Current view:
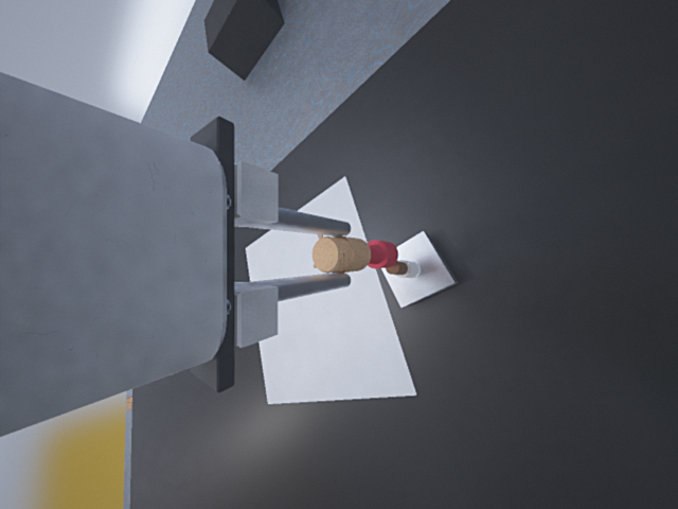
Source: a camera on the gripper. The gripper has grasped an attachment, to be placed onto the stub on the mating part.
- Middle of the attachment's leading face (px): (386, 254)
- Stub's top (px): (392, 267)
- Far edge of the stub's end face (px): (385, 265)
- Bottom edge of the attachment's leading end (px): (384, 267)
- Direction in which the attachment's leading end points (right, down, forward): [0.59, 0.00, 0.81]
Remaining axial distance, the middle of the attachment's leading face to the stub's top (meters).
Hard to tell from this far: roughly 0.0000 to 0.0130 m. A closer look would help.
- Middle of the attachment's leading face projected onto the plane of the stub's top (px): (388, 255)
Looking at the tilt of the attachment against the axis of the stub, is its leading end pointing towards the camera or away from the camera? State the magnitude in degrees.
1° away
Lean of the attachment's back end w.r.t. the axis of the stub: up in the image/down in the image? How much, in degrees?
6° down
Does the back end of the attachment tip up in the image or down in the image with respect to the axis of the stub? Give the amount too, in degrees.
6° down
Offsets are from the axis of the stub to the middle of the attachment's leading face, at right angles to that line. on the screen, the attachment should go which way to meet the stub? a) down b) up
a
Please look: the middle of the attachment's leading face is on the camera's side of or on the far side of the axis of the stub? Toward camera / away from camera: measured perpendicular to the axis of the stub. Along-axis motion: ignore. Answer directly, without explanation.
Far side
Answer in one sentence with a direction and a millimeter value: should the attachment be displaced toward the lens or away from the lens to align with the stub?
It should be displaced 6.3 mm toward the lens.
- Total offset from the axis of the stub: 0.0125 m
